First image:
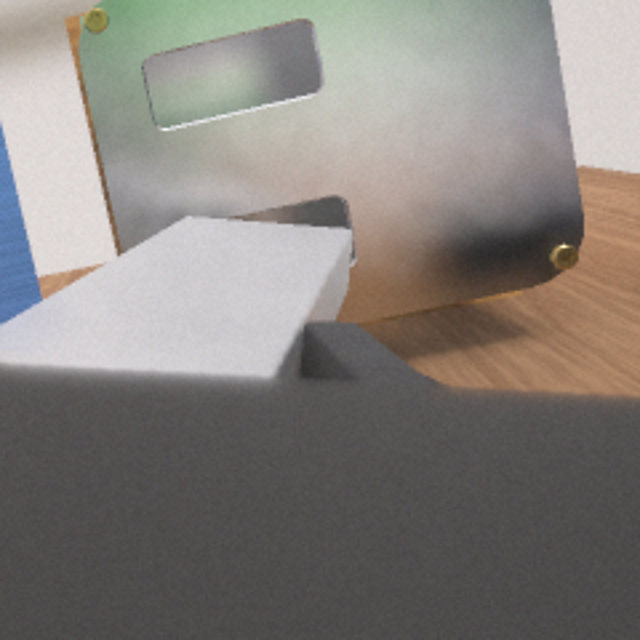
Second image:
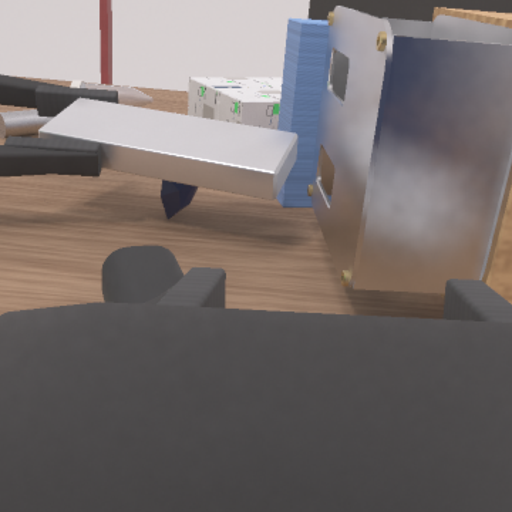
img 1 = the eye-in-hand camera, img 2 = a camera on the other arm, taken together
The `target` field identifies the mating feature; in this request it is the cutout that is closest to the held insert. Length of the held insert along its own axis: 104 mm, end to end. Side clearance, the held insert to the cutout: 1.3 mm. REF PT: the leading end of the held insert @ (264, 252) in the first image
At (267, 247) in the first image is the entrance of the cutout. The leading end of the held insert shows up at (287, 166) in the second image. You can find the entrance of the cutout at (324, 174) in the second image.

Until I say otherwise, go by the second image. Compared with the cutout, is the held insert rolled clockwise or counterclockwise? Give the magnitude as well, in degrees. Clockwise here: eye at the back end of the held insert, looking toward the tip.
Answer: 15° clockwise
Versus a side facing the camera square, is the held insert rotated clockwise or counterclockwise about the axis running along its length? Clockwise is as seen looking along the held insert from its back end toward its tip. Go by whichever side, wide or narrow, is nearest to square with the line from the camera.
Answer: clockwise
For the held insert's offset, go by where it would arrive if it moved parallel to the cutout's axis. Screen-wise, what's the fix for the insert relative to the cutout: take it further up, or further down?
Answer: Take it further down on the screen.
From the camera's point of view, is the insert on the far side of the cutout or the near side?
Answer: The far side
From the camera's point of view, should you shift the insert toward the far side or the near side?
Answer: The near side
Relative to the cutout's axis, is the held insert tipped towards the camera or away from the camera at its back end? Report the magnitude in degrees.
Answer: 18° away
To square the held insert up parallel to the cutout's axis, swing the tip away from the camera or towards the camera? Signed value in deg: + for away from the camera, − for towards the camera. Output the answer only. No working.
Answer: 18
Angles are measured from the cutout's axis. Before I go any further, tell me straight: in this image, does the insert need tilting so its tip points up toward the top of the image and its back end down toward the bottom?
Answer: Yes
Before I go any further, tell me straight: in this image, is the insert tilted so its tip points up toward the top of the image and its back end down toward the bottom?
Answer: No
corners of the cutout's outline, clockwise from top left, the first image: (178, 231), (344, 194), (357, 264), (193, 299)
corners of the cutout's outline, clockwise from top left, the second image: (320, 143), (334, 168), (329, 209), (316, 179)
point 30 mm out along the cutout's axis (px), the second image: (251, 169)
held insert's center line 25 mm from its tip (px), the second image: (229, 156)
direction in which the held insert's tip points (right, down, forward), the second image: [0.95, 0.20, -0.22]
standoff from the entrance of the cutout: 15 mm
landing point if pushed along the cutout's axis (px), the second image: (324, 168)
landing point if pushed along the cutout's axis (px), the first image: (253, 243)
